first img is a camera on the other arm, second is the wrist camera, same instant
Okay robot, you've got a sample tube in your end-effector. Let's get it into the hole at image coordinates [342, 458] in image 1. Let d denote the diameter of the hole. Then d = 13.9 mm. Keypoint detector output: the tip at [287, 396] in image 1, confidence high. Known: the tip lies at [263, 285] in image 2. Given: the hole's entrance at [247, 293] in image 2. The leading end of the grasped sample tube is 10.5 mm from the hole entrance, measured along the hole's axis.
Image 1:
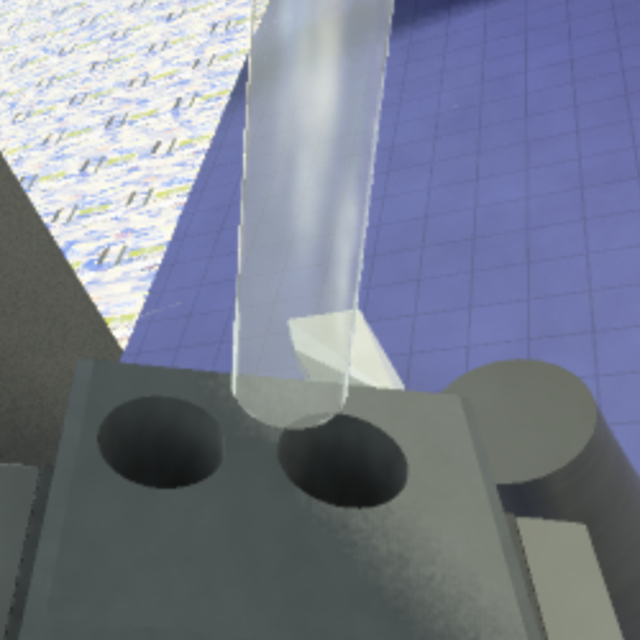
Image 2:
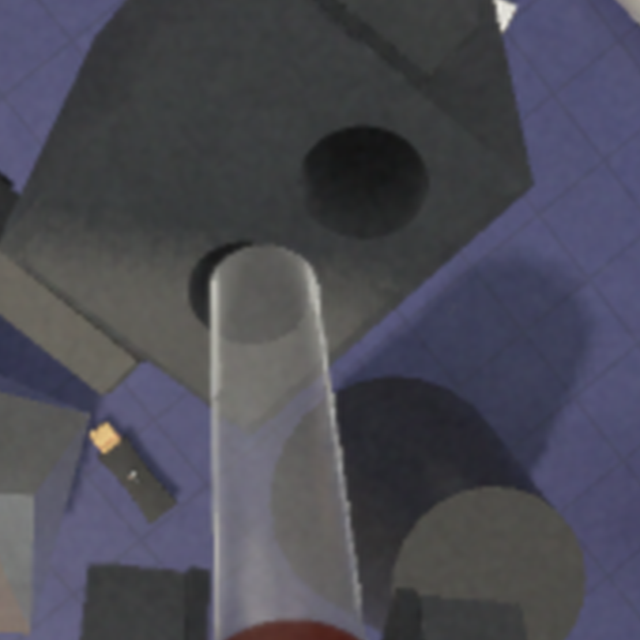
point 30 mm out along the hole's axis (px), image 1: [397, 220]
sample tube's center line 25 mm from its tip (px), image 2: [274, 429]
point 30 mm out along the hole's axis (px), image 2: [223, 453]
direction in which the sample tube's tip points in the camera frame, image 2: [0.09, -0.46, 0.88]
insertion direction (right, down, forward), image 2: [0.19, -0.45, 0.87]
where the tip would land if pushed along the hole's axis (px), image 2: [269, 237]
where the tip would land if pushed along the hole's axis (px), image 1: [274, 471]

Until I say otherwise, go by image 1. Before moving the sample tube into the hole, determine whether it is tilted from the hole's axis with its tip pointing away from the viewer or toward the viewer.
toward

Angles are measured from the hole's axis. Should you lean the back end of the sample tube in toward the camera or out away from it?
toward

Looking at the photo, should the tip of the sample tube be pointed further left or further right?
It should be pointed further left.

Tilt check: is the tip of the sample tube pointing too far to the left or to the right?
right

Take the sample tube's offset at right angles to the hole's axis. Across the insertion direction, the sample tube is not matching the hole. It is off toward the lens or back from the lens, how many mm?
Toward the lens, 4.4 mm.

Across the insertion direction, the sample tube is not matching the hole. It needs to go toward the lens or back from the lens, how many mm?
Back from the lens, 4.4 mm.

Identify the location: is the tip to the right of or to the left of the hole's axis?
left

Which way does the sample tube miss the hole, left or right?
left

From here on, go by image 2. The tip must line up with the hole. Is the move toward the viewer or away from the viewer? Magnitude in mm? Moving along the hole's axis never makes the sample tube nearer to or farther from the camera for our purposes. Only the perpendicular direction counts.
7.8 mm away

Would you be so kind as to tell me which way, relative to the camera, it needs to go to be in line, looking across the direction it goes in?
Away from the camera

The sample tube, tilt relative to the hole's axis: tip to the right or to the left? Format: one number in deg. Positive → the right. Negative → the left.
-6

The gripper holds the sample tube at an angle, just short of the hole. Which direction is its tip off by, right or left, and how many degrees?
Left, 6 degrees
